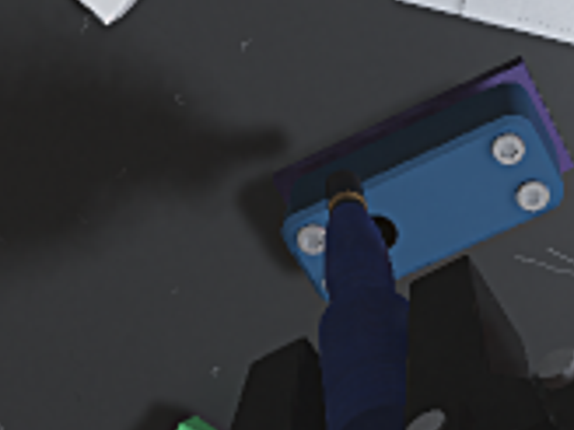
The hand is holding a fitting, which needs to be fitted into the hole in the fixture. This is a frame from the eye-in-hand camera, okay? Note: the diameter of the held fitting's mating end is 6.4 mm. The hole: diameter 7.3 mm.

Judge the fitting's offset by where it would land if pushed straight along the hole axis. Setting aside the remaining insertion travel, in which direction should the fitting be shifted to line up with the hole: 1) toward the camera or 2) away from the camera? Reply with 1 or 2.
2

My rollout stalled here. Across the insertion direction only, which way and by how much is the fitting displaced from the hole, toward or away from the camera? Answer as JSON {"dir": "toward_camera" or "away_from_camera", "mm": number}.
{"dir": "toward_camera", "mm": 11}

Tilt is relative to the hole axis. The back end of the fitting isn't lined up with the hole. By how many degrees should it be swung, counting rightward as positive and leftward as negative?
-7°

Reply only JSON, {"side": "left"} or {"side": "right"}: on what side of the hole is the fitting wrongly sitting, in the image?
{"side": "left"}

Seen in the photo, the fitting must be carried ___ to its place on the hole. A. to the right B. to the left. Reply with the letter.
A

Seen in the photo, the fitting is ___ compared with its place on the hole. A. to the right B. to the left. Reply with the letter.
B

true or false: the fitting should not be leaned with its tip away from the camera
true

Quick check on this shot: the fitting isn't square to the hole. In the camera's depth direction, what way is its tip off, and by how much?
Away from the camera, 4°
